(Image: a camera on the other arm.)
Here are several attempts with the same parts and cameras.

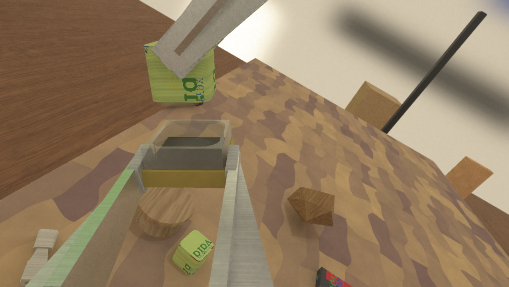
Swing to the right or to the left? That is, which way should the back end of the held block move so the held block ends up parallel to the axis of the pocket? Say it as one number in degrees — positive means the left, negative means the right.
0
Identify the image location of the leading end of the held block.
(186, 94)
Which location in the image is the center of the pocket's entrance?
(190, 132)
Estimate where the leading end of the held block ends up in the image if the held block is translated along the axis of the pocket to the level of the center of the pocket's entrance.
(190, 132)
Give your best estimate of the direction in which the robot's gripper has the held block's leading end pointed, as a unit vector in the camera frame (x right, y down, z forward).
[0.00, 0.90, 0.43]
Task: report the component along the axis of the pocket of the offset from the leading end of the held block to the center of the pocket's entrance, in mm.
22.5 mm

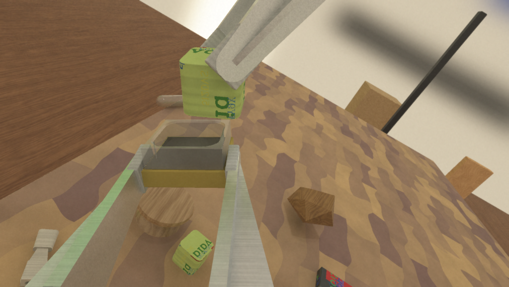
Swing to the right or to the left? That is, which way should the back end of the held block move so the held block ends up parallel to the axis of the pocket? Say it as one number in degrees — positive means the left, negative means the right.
2
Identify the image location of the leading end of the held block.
(215, 105)
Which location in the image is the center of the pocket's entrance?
(190, 132)
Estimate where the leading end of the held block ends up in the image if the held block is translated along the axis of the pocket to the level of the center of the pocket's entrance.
(217, 132)
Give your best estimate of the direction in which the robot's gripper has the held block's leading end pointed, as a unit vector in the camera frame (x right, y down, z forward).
[-0.06, 0.83, 0.55]
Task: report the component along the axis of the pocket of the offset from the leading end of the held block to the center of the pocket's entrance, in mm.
16.7 mm

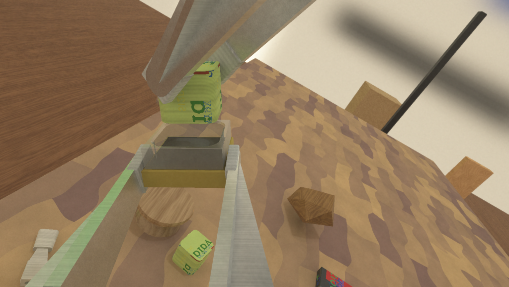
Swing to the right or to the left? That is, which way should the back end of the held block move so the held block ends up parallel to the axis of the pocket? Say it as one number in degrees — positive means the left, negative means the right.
0
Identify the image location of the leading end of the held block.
(193, 114)
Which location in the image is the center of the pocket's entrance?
(190, 132)
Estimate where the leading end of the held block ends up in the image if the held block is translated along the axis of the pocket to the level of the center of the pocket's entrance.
(195, 132)
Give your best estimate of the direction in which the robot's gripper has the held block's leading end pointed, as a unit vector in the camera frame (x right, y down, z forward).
[0.00, 0.90, 0.43]
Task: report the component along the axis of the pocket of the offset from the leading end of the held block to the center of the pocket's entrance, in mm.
11.1 mm

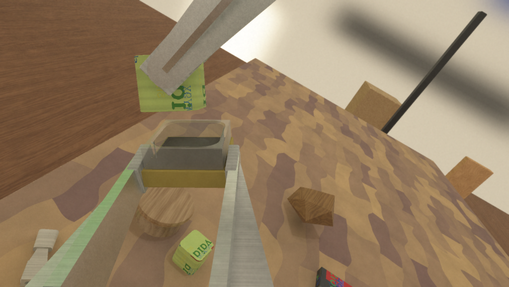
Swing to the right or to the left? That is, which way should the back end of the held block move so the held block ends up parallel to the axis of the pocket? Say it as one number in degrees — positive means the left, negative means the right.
2
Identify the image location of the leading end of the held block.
(175, 109)
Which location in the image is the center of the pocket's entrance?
(190, 132)
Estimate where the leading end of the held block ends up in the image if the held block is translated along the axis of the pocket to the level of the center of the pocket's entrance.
(179, 135)
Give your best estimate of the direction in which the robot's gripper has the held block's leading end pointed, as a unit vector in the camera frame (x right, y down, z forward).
[0.03, 0.98, 0.20]
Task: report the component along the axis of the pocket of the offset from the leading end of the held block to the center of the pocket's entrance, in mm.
15.5 mm

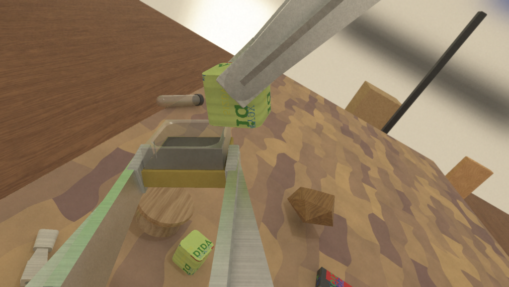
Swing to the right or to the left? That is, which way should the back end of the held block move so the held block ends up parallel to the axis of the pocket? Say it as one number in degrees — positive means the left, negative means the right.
-3
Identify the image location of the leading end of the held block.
(241, 116)
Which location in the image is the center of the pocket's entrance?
(190, 132)
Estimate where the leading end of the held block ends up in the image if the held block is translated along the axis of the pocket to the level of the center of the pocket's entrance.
(241, 132)
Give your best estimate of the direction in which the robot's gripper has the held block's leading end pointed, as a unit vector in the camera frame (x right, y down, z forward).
[0.06, 0.89, 0.46]
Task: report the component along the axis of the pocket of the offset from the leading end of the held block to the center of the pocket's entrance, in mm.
10.0 mm

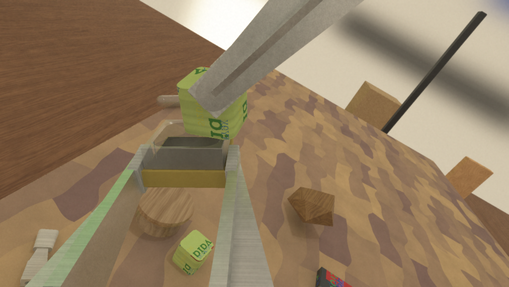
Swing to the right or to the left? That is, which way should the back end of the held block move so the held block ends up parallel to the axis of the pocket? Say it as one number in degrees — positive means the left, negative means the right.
-3
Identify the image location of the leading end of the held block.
(217, 122)
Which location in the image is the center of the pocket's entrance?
(190, 132)
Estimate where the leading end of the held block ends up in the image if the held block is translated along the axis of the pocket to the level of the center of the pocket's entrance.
(217, 132)
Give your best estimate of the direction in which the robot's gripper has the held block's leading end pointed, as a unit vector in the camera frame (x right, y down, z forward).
[0.01, 0.81, 0.59]
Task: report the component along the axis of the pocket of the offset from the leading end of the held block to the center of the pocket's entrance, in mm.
5.7 mm

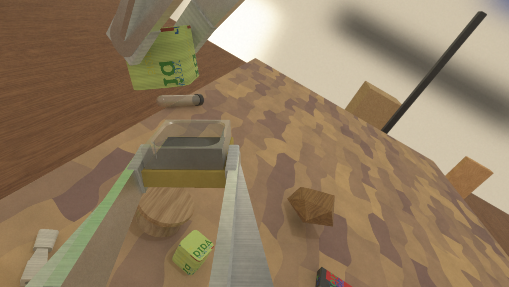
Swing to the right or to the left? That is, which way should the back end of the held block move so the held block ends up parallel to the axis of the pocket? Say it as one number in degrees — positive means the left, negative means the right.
-5
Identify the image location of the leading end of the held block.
(168, 82)
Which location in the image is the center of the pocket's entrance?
(190, 132)
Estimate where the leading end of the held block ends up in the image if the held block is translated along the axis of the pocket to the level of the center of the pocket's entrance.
(175, 131)
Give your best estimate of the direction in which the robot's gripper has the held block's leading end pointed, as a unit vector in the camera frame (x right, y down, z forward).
[0.10, 0.91, 0.41]
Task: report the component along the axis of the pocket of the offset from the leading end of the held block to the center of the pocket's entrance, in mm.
29.3 mm

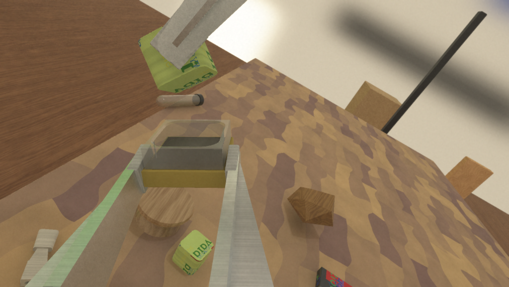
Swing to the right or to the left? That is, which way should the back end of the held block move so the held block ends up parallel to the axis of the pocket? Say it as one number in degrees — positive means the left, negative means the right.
-17
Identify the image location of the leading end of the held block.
(189, 80)
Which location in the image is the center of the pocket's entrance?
(190, 132)
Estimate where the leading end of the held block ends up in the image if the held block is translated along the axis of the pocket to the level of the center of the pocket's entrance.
(194, 126)
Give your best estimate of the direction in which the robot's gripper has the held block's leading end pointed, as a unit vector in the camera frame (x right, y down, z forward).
[0.39, 0.92, 0.02]
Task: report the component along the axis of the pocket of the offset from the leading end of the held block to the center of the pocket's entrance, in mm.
28.1 mm
